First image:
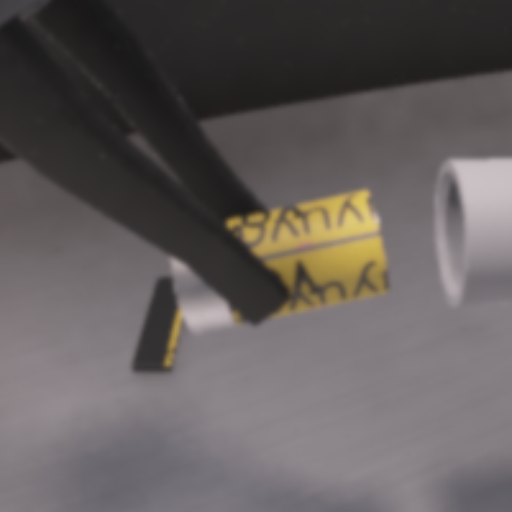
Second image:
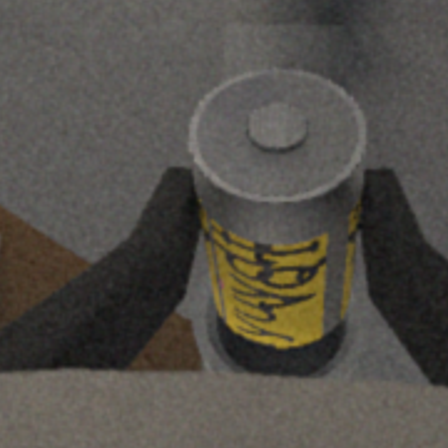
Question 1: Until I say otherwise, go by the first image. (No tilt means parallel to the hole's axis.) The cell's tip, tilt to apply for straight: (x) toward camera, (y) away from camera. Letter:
y
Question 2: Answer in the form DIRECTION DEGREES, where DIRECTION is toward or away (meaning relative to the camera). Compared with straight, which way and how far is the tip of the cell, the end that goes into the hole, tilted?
toward 4
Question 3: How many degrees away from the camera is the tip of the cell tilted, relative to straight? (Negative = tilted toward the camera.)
-4°
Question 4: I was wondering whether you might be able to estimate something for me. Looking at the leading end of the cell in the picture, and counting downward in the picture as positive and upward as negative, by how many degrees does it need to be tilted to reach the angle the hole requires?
+9°
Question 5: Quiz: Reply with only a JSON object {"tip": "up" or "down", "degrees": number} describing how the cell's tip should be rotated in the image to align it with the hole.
{"tip": "down", "degrees": 9}
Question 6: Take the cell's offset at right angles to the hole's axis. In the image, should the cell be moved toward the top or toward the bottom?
Top
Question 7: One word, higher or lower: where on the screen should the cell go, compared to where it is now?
higher
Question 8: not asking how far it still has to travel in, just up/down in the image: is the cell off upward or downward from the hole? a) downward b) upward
a
